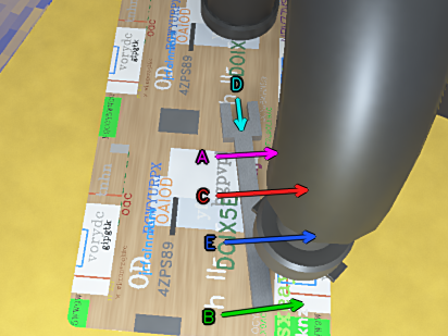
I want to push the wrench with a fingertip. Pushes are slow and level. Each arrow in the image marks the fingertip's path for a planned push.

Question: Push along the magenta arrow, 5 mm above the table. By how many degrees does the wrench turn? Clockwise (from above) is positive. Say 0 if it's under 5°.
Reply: 23
